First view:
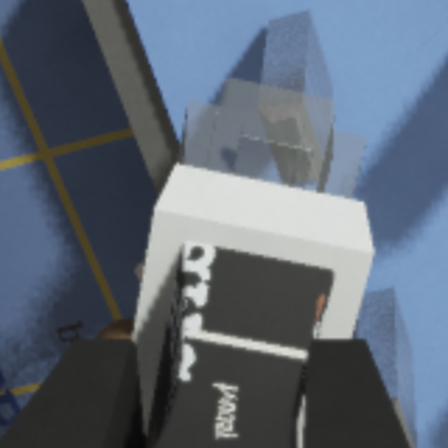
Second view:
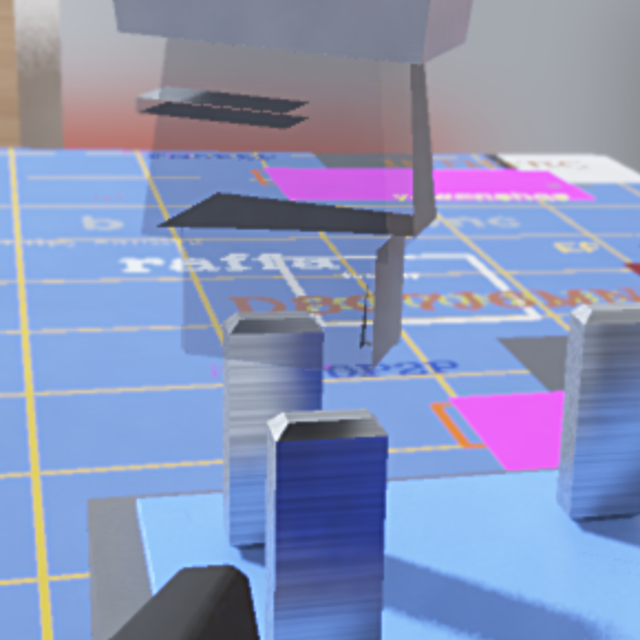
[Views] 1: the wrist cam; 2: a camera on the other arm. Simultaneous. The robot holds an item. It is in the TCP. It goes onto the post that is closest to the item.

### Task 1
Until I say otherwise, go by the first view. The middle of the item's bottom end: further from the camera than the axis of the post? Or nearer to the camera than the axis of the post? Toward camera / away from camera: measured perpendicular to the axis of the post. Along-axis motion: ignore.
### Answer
nearer
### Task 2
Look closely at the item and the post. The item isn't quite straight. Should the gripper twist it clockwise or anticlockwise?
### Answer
anticlockwise
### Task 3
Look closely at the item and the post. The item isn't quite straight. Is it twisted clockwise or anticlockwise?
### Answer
clockwise
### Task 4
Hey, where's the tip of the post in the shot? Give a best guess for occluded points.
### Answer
(293, 150)
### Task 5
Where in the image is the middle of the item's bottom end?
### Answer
(266, 158)
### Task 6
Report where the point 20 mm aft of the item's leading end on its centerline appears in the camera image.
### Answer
(251, 255)
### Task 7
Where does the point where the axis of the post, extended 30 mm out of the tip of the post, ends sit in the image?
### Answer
(281, 293)
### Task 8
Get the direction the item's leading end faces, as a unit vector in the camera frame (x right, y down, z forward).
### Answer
[0.02, -0.55, 0.84]
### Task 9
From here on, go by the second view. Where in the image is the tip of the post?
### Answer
(327, 415)
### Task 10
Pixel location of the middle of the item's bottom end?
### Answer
(295, 345)
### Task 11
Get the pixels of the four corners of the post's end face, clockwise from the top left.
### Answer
(283, 412), (366, 408), (372, 418), (288, 422)
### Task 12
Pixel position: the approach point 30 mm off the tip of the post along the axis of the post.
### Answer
(335, 101)
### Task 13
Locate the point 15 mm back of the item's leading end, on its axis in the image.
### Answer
(298, 186)
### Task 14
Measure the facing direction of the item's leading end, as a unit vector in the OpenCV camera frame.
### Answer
[-0.09, 0.94, 0.33]
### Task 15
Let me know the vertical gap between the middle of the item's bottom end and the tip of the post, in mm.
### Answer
8
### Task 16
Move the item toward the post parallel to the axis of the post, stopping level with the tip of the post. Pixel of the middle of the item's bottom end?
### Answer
(293, 423)
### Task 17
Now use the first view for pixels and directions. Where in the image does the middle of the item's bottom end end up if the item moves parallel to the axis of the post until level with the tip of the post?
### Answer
(269, 127)
